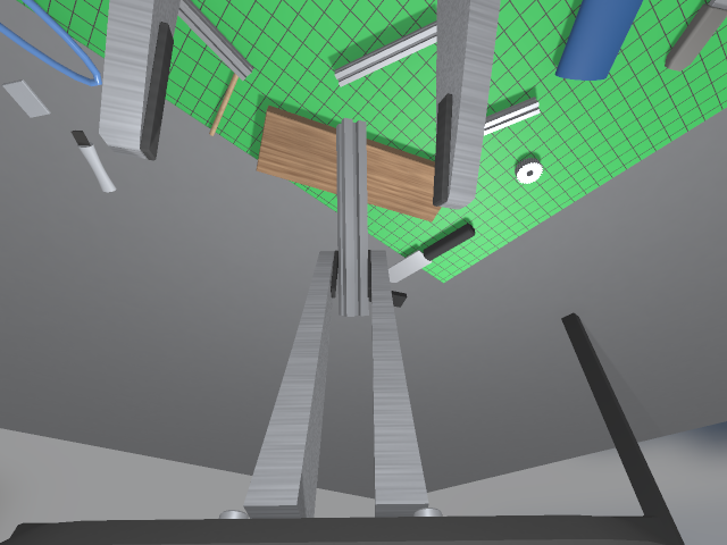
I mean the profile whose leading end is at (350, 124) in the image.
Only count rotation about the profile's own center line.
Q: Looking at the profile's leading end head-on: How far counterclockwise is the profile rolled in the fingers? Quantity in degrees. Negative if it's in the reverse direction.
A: 25
